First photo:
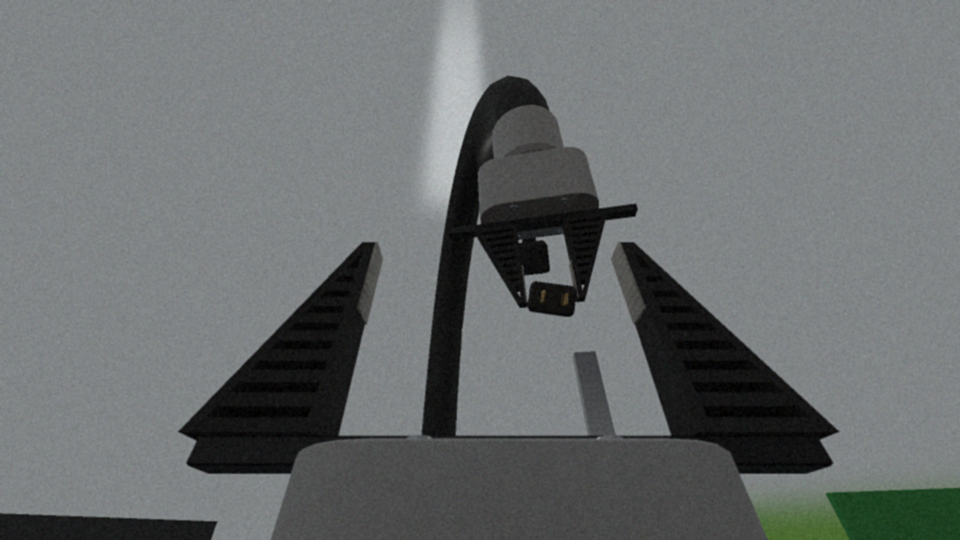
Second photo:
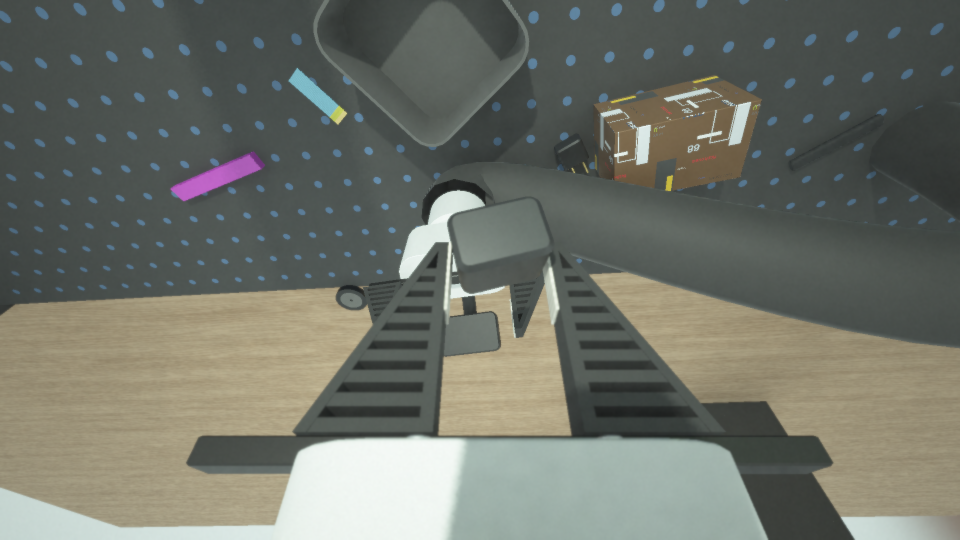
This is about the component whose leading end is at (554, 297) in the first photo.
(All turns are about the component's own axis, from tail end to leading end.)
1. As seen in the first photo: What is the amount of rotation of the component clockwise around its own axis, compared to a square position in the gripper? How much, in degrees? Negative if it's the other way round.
14
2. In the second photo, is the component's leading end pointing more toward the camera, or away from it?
Away
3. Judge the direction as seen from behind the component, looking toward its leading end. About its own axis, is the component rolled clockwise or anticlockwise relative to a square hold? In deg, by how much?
14 deg anticlockwise
